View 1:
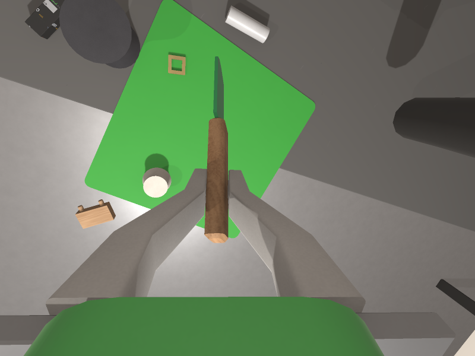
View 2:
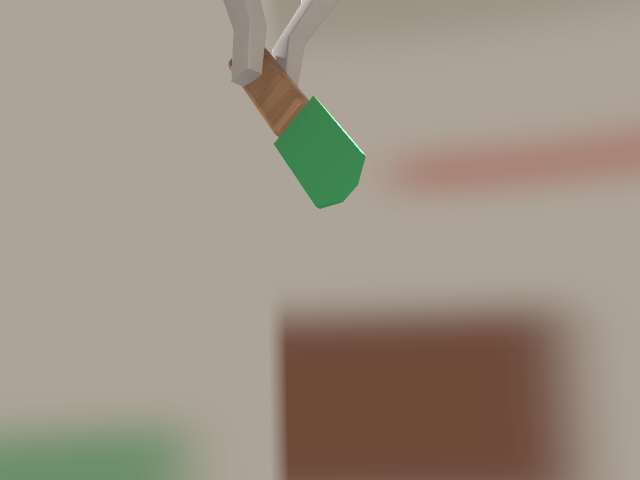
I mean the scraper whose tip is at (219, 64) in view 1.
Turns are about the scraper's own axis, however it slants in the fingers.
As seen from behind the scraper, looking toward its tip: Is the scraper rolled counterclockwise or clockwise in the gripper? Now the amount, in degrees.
Counterclockwise, 11°
